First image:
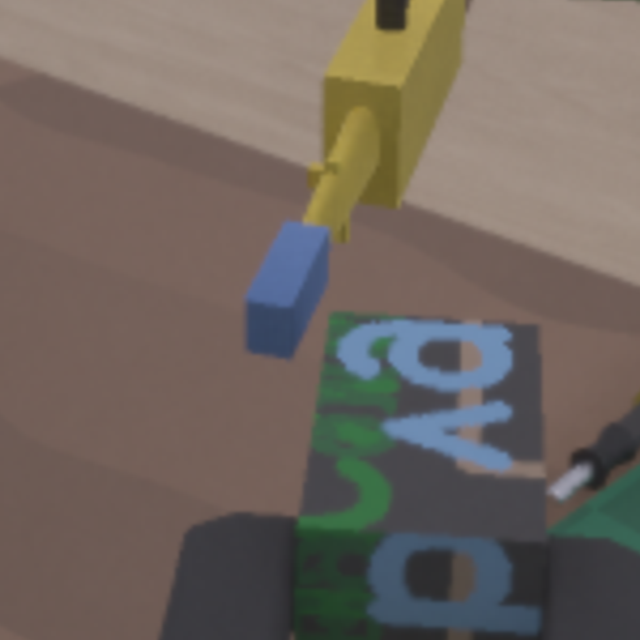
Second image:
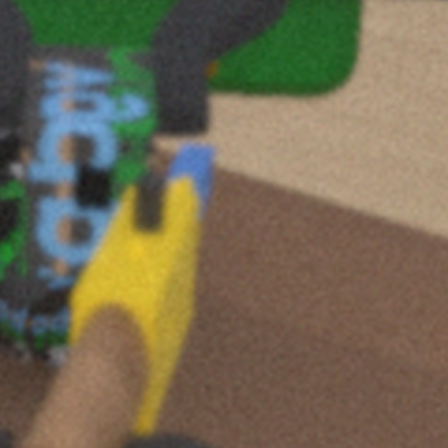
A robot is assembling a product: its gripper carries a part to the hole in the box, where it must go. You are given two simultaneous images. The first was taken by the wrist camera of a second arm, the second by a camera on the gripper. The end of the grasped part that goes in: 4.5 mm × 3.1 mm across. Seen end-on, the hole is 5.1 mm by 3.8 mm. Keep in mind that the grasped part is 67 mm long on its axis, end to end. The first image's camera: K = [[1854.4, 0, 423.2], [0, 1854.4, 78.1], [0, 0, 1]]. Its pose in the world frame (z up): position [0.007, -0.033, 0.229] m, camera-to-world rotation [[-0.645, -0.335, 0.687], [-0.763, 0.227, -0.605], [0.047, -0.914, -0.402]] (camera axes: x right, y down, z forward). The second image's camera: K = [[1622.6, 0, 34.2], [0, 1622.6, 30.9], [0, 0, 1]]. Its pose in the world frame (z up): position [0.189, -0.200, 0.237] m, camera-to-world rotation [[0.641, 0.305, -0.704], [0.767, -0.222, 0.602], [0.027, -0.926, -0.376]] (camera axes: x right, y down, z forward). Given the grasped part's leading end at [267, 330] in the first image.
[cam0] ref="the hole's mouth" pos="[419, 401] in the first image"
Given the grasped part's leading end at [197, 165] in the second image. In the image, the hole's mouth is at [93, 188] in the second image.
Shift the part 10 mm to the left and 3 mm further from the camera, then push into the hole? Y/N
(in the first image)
No. That move goes the wrong way. Tilt the part's tail end 10.6° to the left and 6.7° further from the camera, pivoting on its tip. Move the part 10 mm to the right and 3 mm further from the camera. Then guide it straight in.
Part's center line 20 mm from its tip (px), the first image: [350, 165]
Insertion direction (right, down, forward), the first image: [-0.04, 0.43, -0.90]
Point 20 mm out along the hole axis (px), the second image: [92, 287]
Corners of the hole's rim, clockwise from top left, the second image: [75, 164], [113, 166], [111, 212], [74, 210]
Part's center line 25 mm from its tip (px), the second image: [157, 260]
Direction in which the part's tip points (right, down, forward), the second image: [0.23, -0.24, 0.94]
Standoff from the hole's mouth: 2 mm
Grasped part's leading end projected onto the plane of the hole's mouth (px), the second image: [196, 159]
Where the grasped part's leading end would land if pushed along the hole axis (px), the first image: [265, 343]
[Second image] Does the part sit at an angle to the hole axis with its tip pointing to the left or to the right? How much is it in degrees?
10.5° right
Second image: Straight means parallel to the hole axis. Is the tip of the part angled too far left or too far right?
Too far right
